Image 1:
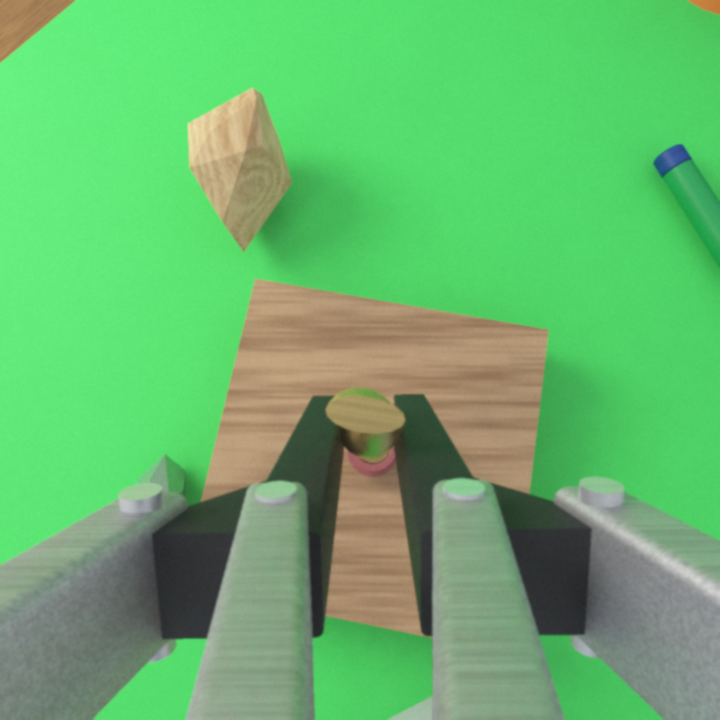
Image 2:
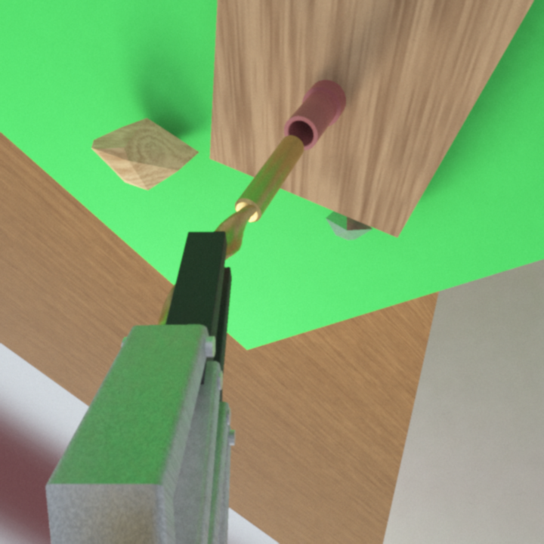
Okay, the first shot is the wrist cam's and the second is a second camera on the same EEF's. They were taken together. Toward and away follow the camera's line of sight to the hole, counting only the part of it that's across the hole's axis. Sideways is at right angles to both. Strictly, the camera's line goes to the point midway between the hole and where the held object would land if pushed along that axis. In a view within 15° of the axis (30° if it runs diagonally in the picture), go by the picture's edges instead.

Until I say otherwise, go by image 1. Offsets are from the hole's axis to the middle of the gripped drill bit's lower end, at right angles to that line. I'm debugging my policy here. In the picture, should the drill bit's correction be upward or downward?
Upward
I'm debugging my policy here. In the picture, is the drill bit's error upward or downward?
Downward
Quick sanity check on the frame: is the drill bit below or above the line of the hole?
Below
